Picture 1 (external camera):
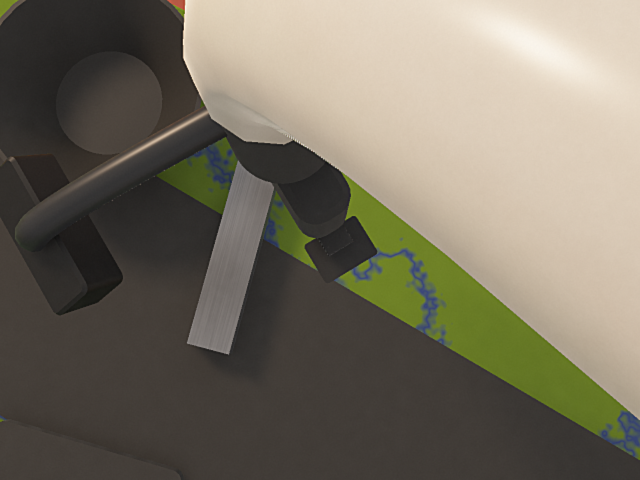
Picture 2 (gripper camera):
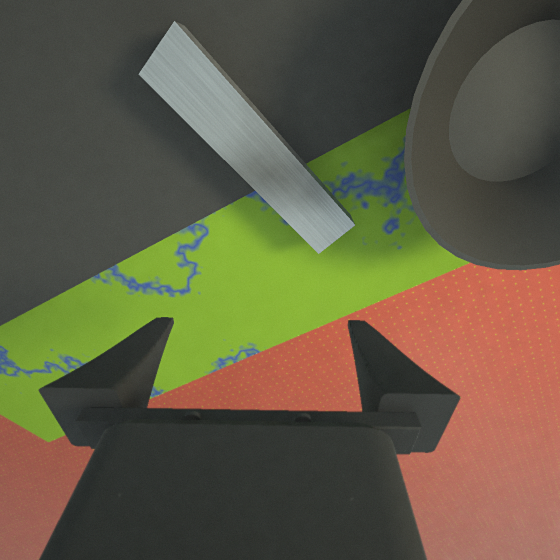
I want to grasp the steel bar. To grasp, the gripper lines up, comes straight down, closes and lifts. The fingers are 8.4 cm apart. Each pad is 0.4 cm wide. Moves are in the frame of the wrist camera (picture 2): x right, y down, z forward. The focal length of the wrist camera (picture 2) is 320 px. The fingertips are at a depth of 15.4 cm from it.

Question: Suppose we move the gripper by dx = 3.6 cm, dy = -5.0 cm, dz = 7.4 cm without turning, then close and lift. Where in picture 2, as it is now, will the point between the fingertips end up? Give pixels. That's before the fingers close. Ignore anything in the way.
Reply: (317, 237)

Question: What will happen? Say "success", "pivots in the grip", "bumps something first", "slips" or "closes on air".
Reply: slips

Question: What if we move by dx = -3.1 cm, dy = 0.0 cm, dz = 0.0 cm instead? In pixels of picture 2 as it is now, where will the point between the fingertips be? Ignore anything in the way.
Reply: (196, 321)

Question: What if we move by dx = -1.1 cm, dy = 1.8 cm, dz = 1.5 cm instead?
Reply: (240, 352)

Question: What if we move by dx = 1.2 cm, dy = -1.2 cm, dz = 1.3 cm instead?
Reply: (285, 295)

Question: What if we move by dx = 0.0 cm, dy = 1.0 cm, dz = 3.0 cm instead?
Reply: (263, 332)

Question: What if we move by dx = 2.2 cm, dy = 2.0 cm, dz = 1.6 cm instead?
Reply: (303, 355)

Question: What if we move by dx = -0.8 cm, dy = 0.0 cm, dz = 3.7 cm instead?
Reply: (250, 313)

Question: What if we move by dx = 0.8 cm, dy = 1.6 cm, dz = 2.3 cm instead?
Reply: (278, 345)

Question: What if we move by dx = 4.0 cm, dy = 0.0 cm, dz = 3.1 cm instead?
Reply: (333, 314)
